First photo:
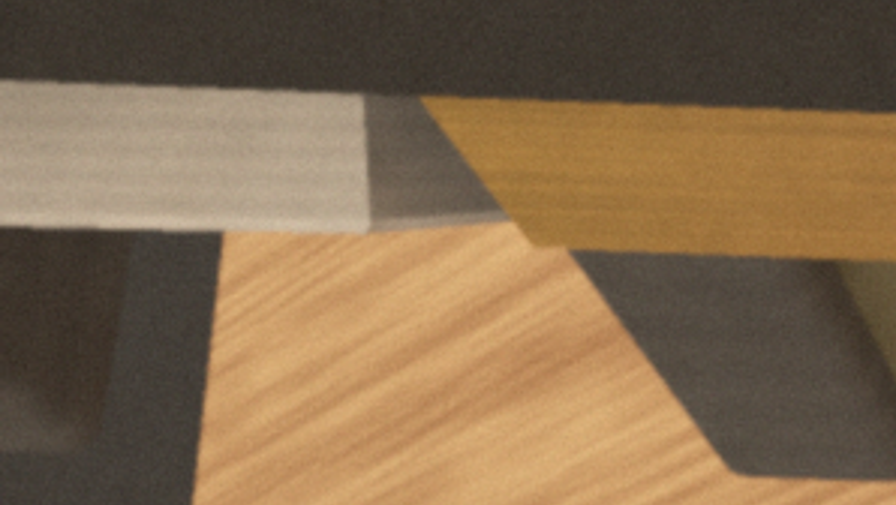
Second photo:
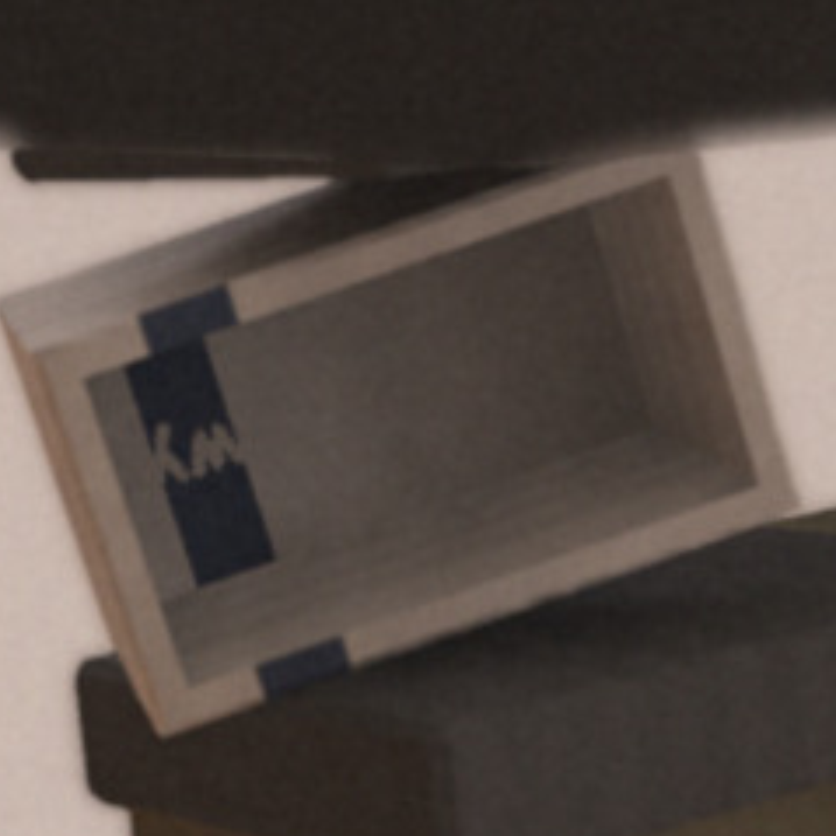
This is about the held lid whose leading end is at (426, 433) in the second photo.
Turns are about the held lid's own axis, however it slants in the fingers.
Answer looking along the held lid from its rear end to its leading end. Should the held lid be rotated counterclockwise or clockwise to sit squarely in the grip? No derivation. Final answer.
counterclockwise
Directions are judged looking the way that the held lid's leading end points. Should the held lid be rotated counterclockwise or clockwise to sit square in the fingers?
counterclockwise
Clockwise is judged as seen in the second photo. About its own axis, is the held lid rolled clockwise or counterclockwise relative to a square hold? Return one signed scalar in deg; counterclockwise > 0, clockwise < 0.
12
